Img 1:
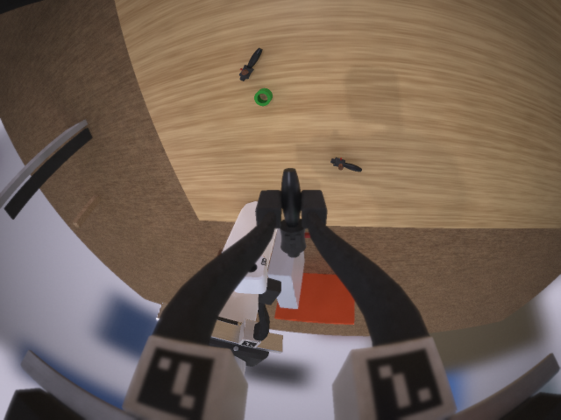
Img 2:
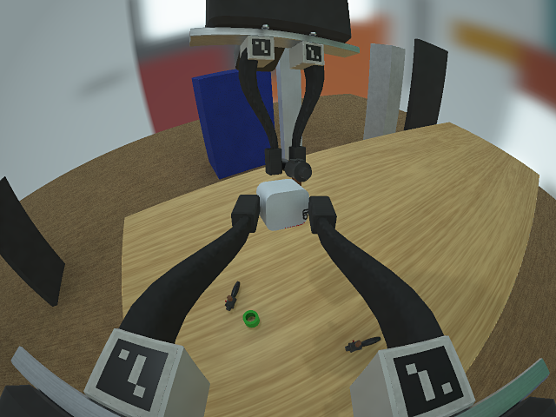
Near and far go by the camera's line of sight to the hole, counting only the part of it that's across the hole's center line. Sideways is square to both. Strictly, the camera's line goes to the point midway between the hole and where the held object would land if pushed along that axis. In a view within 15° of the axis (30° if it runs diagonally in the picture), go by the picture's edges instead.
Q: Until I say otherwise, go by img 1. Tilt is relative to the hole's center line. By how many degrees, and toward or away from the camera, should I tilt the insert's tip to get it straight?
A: 6 degrees, away from the camera.
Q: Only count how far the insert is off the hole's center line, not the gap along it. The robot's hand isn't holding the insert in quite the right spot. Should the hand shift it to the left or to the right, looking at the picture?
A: It should shift it to the left.
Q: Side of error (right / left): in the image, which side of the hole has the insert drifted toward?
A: Right
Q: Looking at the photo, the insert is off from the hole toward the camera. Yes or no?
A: Yes
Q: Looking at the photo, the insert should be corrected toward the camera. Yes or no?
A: No
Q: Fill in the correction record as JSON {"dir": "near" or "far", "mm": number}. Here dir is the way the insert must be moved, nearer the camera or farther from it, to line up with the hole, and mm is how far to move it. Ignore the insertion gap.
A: {"dir": "far", "mm": 6}
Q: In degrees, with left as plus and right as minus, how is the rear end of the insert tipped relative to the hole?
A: +3°
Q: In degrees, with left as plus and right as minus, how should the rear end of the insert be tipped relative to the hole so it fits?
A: -3°
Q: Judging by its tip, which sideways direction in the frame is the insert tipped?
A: Right
